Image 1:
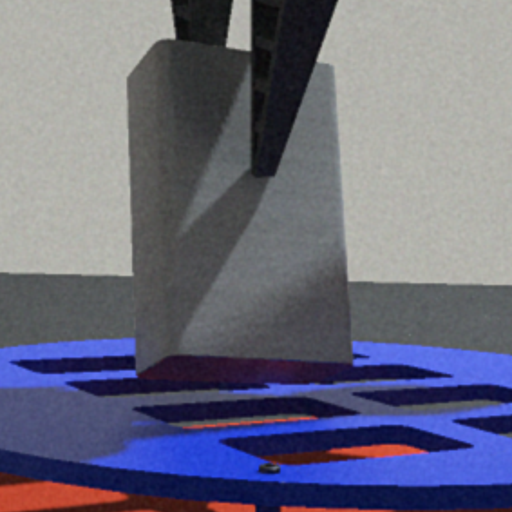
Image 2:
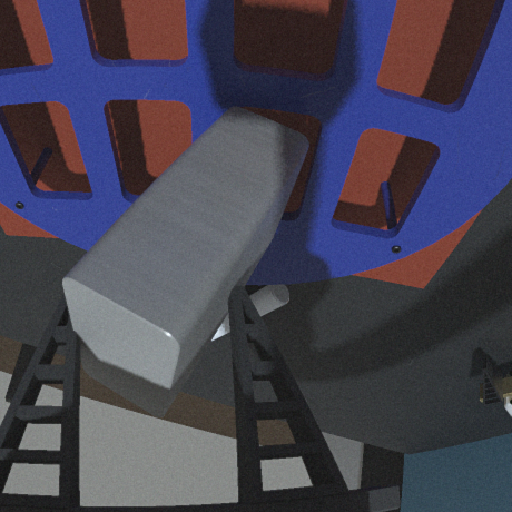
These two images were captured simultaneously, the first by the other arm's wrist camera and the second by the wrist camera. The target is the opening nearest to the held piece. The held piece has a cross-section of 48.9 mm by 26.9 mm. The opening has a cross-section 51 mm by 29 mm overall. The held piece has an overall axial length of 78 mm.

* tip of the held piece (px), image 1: (244, 371)
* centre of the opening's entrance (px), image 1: (247, 410)
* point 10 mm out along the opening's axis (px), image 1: (248, 369)
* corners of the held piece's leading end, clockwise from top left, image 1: (131, 378), (170, 354), (359, 364), (309, 385)
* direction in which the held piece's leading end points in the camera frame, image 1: [0.05, 0.98, -0.19]
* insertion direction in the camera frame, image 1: [-0.03, 0.99, 0.16]
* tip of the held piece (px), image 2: (252, 179)
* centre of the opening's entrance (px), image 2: (269, 169)
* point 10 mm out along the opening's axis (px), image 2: (268, 189)
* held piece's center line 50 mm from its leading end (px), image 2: (179, 279)
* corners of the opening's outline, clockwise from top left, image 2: (231, 104), (324, 117), (297, 222), (225, 212)
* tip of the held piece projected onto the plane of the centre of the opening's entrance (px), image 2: (254, 162)
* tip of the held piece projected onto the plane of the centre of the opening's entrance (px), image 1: (243, 406)
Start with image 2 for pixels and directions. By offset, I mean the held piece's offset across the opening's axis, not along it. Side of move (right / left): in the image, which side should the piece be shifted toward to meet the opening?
Right
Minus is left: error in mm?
-6 mm
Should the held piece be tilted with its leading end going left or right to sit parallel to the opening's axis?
left
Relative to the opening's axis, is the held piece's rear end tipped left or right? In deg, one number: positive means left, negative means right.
+19.2
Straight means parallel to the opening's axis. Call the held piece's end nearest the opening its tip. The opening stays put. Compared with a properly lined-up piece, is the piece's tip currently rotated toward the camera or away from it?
The tip is rotated 7.8° away from the camera.
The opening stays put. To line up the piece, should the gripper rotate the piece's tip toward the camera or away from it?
Rotate the tip 7.8° toward the camera.
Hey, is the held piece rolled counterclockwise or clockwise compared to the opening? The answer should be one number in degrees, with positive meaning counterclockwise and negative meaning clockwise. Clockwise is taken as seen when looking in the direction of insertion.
-6.7
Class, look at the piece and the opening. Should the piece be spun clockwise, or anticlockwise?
anticlockwise
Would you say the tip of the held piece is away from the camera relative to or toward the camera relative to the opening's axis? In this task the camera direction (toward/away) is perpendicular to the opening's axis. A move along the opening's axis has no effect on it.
toward
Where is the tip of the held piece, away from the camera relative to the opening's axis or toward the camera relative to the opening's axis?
toward
